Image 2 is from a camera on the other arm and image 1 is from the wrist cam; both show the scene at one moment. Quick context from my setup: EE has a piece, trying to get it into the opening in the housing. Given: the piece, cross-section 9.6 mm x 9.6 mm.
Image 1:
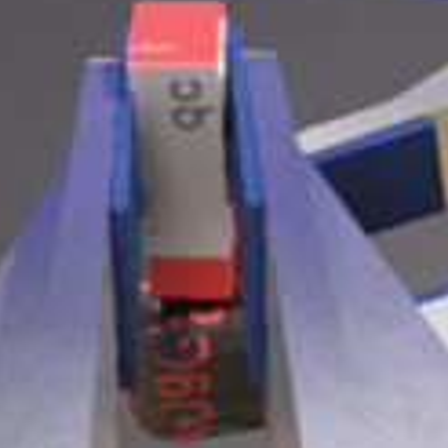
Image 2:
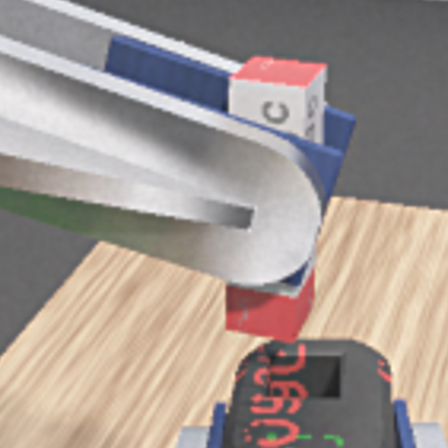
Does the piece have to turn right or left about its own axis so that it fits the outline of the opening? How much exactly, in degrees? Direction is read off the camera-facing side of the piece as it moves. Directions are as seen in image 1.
right, 13°
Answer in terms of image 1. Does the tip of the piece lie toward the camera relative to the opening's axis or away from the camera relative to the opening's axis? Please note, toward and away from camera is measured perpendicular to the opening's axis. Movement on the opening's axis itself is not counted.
toward
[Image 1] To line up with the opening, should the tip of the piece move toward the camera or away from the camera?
away
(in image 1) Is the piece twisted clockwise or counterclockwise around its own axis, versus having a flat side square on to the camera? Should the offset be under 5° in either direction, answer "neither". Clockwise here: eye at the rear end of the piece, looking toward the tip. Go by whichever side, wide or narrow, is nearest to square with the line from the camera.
clockwise
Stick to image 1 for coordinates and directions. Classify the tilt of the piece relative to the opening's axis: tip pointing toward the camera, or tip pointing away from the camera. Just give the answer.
toward
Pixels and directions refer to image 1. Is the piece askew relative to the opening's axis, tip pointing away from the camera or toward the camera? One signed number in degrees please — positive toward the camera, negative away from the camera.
4
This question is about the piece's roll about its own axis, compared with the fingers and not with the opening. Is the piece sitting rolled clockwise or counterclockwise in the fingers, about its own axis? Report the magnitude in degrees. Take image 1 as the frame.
clockwise, 6°
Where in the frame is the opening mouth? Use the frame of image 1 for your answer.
[195, 274]
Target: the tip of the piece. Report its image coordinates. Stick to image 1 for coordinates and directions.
[193, 262]
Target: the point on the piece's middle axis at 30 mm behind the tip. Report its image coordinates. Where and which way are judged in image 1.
[179, 71]
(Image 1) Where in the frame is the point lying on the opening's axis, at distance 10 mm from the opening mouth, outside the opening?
[193, 222]
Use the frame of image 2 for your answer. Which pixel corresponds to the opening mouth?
[303, 373]
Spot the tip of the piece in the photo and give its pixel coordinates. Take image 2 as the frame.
[270, 318]
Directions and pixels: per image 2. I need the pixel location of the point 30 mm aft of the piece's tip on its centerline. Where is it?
[277, 113]
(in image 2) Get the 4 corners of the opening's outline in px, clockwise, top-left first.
[270, 353], [340, 353], [339, 395], [264, 395]
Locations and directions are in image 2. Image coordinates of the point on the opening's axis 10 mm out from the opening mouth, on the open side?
[301, 311]
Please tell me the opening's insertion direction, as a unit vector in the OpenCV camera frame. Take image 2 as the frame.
[0.02, 0.93, 0.36]
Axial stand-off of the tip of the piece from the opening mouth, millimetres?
8 mm
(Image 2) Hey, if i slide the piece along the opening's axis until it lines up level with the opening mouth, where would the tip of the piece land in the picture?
[272, 370]
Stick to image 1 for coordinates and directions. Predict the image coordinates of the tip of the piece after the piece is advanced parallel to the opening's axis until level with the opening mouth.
[195, 306]
